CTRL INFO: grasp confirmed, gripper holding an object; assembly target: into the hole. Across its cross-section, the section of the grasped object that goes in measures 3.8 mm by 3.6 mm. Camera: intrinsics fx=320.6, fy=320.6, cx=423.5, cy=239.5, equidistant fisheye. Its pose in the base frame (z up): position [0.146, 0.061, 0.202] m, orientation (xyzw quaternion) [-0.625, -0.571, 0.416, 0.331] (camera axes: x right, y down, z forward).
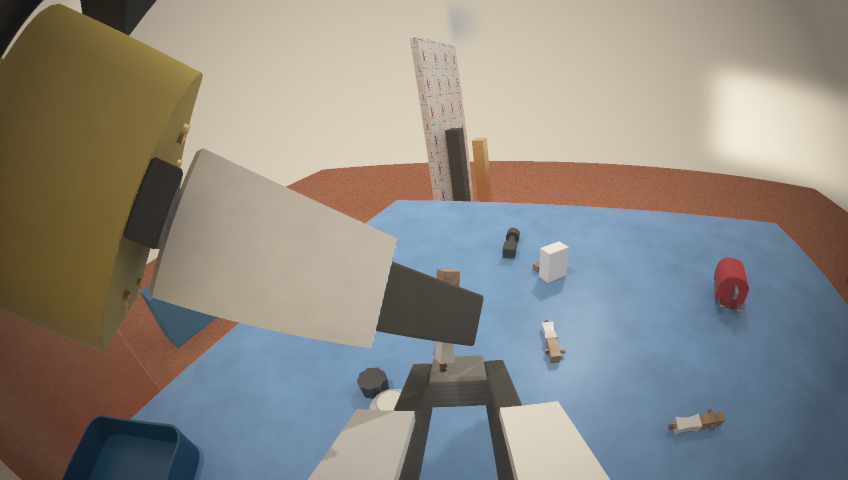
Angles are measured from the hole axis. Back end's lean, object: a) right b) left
a
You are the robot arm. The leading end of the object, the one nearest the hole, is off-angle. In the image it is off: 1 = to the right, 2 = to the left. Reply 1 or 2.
2
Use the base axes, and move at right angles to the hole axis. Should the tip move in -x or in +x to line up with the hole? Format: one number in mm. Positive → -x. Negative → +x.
+3
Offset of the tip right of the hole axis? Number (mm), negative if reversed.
0
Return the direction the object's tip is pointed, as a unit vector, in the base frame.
[0.40, -0.17, -0.90]
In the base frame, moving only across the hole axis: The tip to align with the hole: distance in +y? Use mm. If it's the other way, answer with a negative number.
0
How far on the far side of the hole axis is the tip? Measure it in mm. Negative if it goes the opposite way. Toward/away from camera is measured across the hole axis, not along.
-3
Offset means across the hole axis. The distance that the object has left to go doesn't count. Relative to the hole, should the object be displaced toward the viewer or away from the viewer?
Away from the viewer
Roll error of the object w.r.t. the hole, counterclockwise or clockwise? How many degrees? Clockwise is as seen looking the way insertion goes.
Hard to tell from this view: probably between 12 degrees clockwise and 48 degrees counterclockwise. A closer look or another angle would help.
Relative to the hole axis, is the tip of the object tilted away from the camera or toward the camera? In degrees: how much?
0 degrees
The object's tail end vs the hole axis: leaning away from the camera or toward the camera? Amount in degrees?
0 degrees
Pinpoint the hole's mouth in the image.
(442, 370)
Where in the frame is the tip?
(442, 367)
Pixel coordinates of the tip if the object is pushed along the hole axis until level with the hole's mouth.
(443, 373)
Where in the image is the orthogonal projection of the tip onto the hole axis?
(442, 365)
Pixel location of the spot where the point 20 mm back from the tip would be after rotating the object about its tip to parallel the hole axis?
(440, 329)
